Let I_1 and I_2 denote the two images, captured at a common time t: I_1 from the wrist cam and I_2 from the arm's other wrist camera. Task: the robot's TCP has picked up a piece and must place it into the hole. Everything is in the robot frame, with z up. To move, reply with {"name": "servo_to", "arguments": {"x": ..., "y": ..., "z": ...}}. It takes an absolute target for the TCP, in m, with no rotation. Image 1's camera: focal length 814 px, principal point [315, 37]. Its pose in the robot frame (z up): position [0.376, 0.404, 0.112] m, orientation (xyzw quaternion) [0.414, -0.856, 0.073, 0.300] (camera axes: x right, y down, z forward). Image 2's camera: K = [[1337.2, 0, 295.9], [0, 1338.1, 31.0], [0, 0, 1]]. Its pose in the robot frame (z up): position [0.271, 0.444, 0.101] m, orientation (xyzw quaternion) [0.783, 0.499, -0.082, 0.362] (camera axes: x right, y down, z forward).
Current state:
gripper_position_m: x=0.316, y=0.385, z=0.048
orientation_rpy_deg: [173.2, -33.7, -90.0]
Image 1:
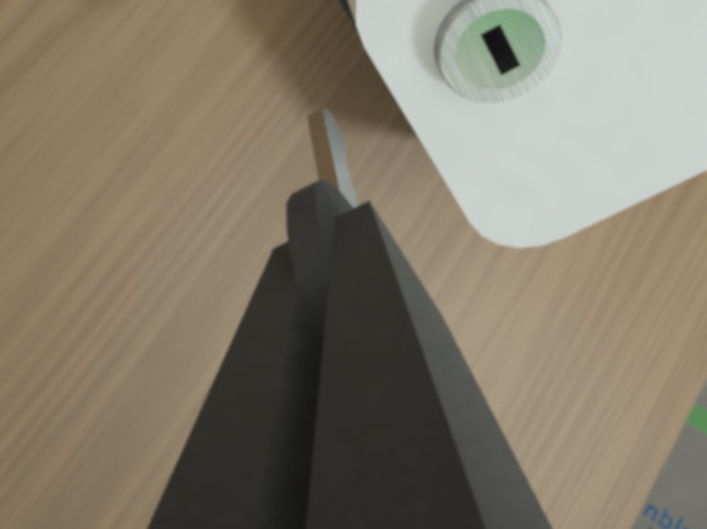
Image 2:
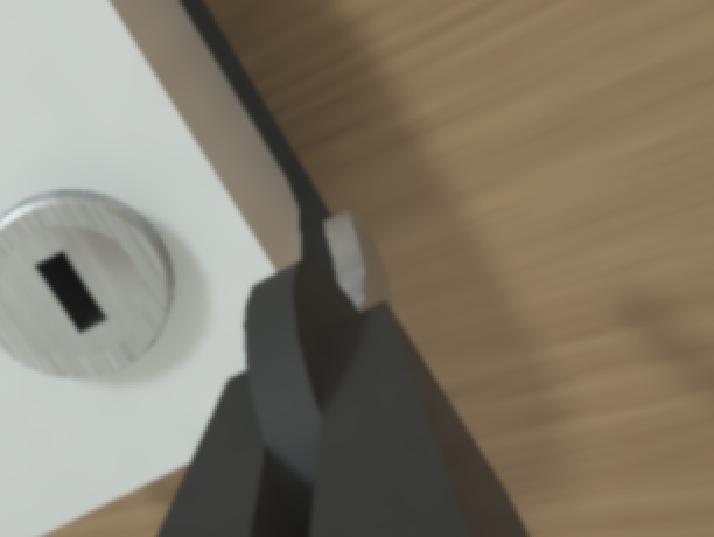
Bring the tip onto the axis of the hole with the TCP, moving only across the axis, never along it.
{"name": "servo_to", "arguments": {"x": 0.310, "y": 0.363, "z": 0.062}}
